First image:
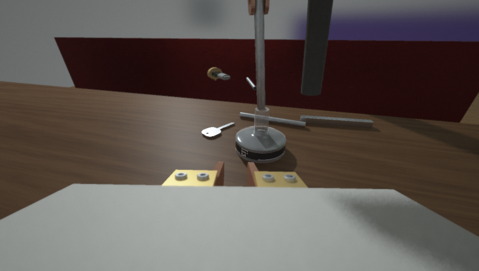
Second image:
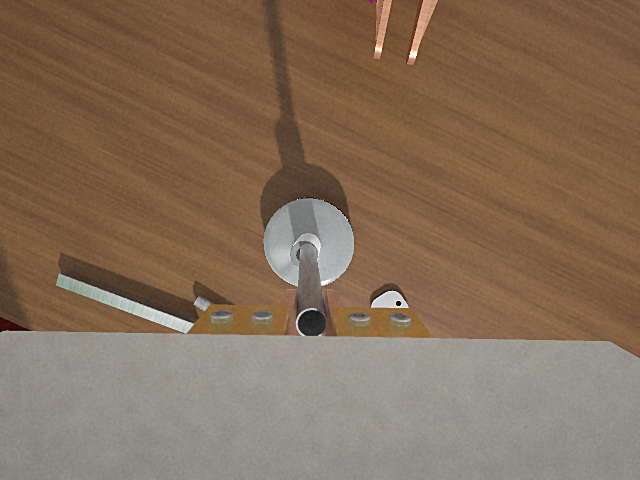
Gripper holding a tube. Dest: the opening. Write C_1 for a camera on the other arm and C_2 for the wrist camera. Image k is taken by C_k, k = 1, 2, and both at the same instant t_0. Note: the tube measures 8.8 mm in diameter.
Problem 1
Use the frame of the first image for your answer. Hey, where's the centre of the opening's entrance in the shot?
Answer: (262, 109)
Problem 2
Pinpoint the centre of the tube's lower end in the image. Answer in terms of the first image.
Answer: (261, 108)
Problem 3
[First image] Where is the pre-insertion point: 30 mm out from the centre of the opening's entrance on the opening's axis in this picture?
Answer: (263, 82)
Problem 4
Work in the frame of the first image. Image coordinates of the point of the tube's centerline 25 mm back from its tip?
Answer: (260, 85)
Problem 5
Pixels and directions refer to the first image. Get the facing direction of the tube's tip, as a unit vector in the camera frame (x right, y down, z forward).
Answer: [0.08, 0.86, 0.50]
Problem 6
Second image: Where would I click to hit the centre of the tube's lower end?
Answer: (307, 250)
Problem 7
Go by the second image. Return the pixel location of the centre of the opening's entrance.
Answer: (304, 254)
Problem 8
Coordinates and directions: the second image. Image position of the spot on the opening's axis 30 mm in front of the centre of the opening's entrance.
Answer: (299, 267)
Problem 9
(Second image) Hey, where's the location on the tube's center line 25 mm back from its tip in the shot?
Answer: (308, 260)
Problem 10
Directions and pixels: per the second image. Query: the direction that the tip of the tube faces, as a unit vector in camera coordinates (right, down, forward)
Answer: [-0.04, -0.15, 0.99]
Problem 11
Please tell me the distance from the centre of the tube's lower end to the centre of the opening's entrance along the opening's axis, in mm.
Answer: 3
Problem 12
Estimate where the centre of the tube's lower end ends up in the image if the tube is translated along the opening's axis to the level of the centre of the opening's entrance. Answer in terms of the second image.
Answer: (308, 250)
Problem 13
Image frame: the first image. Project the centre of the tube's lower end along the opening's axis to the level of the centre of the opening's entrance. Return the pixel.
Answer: (261, 110)
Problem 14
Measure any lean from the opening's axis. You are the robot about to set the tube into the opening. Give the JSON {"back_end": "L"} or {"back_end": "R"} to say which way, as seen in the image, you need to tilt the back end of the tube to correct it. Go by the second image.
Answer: {"back_end": "L"}
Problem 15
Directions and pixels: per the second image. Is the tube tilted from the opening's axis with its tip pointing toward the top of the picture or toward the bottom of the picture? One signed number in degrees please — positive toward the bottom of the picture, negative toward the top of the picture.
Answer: 0
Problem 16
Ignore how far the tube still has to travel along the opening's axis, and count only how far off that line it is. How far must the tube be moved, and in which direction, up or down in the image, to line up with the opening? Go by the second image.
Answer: 3 mm down
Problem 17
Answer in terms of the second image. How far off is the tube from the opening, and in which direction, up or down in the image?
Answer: 3 mm up
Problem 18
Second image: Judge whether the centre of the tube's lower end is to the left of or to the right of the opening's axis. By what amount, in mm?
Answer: 2 mm right
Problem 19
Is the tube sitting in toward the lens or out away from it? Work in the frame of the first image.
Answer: in
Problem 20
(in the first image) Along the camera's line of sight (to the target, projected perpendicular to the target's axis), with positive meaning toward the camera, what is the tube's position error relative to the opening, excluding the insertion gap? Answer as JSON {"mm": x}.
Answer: {"mm": 3}
